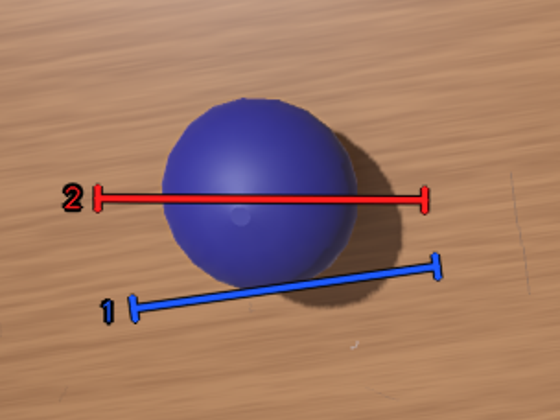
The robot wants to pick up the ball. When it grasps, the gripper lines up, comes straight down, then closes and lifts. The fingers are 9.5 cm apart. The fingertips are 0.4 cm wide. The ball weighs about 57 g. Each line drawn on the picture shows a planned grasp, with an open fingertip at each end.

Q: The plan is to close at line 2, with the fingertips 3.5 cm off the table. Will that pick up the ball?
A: Yes.
